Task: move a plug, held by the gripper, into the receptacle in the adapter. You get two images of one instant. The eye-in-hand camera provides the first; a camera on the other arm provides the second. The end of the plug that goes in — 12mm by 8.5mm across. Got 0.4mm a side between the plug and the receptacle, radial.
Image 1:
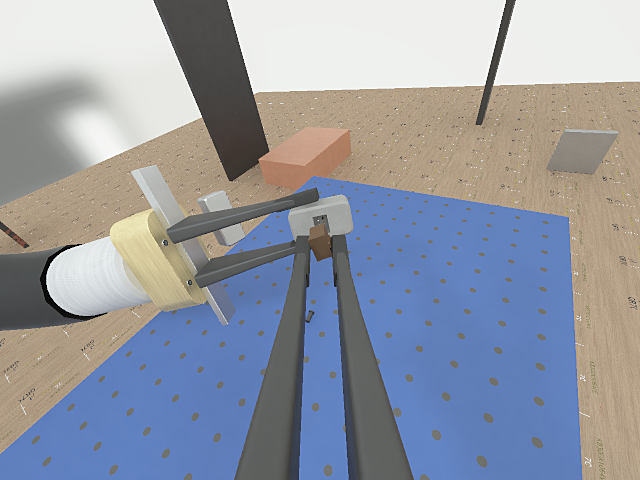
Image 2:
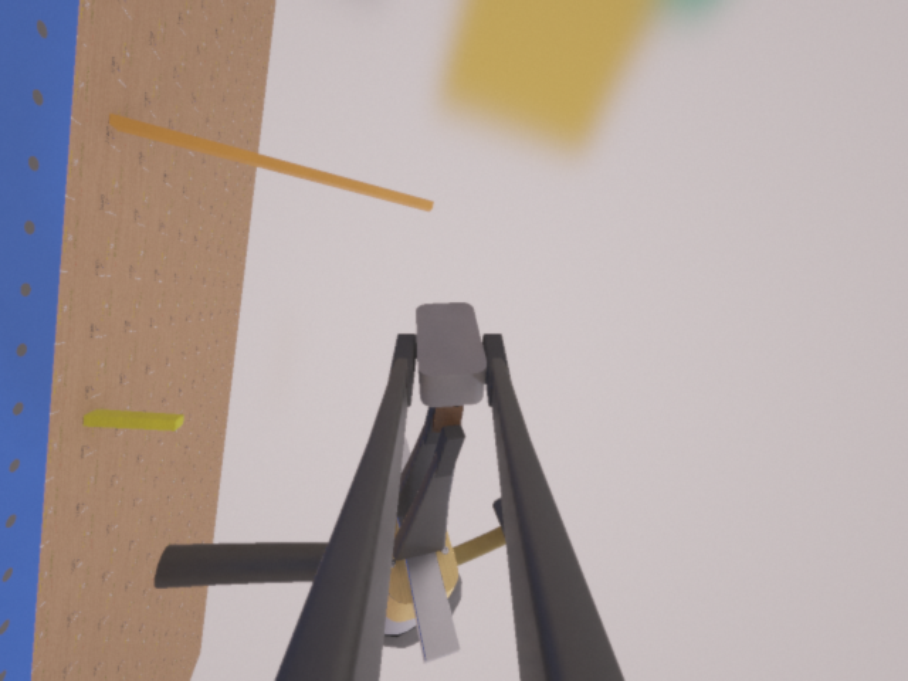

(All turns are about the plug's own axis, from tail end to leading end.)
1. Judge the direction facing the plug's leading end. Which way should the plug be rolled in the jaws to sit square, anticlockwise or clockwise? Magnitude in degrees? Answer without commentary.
anticlockwise, 20 deg

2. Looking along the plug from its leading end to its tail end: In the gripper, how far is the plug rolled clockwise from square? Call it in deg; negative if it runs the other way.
20
